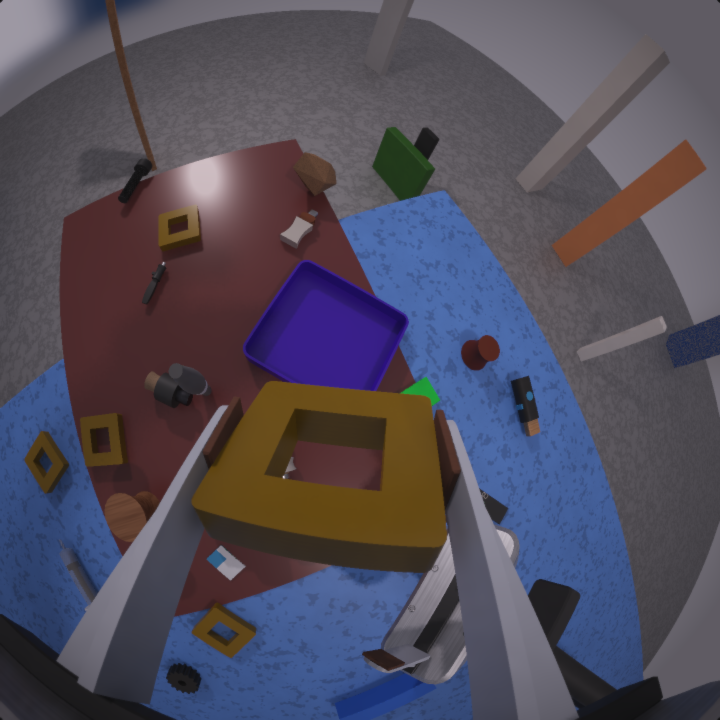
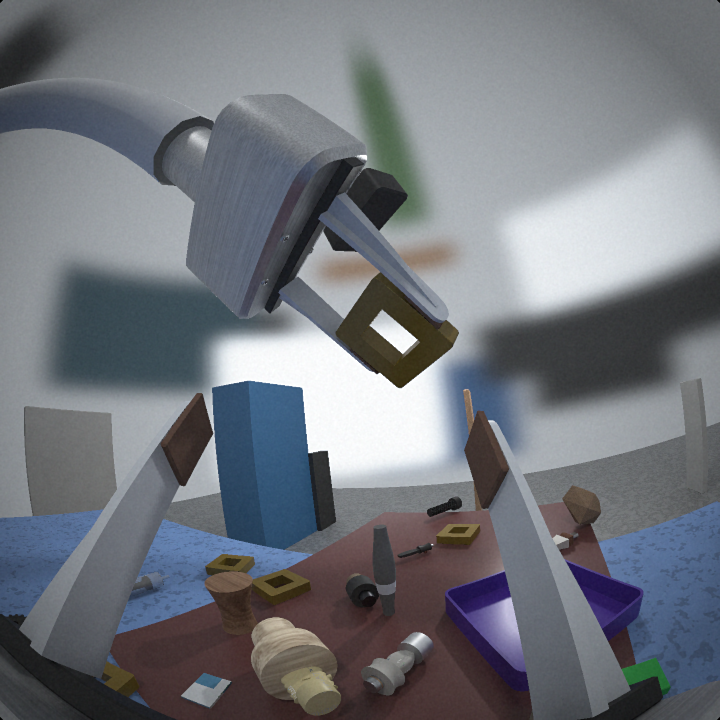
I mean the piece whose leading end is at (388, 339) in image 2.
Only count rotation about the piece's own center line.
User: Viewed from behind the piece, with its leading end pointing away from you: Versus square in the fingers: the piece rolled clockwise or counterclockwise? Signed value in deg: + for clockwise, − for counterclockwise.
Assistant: 5

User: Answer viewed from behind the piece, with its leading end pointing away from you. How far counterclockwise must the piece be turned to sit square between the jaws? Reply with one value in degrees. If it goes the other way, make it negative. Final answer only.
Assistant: 5

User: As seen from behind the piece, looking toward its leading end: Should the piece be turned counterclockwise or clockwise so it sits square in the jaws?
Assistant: counterclockwise
